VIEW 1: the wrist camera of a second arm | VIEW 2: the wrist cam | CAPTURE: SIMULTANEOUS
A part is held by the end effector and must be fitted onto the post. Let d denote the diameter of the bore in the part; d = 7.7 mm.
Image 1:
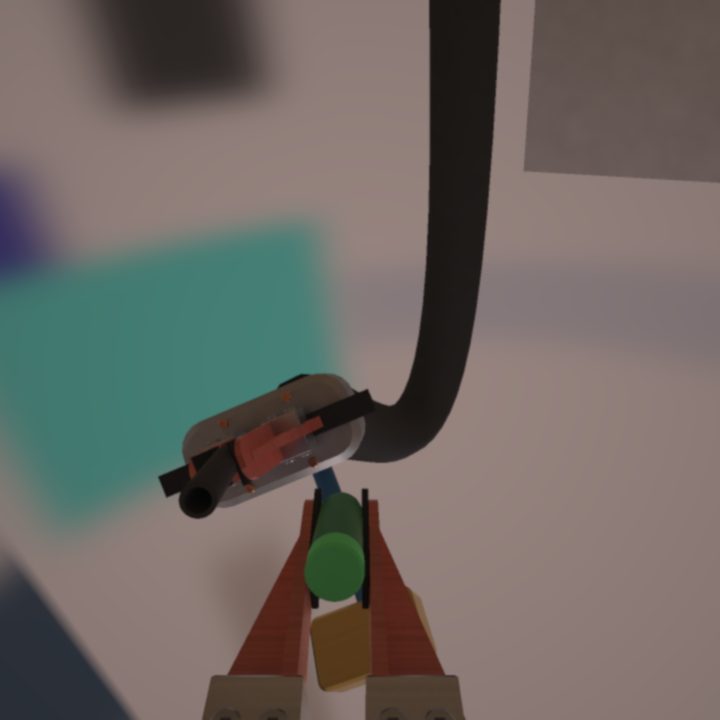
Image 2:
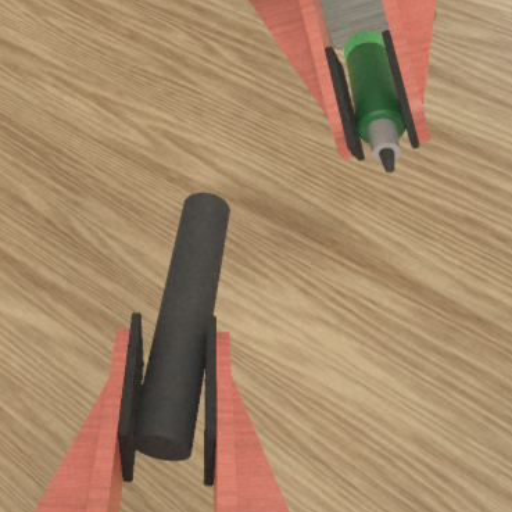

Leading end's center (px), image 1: (198, 500)
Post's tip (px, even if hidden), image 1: (342, 497)
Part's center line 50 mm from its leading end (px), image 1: (229, 457)
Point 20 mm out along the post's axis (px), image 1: (345, 478)
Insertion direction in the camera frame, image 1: [0.00, 0.02, -1.00]
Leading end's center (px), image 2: (206, 207)
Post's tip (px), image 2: (389, 169)
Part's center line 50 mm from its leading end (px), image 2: (164, 428)
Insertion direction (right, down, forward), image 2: [0.11, -0.64, 0.76]
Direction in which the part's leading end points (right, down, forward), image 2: [0.18, -0.69, 0.70]
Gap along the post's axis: 0.7 mm
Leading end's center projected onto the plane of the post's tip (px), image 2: (207, 204)
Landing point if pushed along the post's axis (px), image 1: (197, 501)
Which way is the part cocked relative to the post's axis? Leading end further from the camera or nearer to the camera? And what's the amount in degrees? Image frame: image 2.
Nearer, 3°
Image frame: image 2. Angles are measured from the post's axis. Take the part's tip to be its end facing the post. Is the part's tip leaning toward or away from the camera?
It's leaning toward the camera.
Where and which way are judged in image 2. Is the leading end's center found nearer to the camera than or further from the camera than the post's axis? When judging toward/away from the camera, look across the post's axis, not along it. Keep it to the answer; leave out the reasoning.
Further
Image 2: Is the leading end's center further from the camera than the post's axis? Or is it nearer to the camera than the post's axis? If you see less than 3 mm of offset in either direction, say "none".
Further
